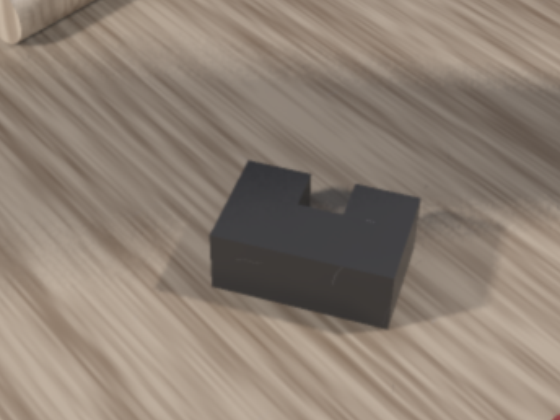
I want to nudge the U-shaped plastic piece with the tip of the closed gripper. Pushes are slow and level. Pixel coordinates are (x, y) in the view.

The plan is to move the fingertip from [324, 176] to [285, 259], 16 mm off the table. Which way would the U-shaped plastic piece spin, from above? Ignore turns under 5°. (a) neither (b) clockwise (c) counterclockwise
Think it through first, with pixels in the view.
In the view, it goes mostly down.
The center of mass is at [314, 245].
The push's line passes left of the center of mass.
Pushing down, left of the center of mass, turns it counterclockwise.
Answer: c
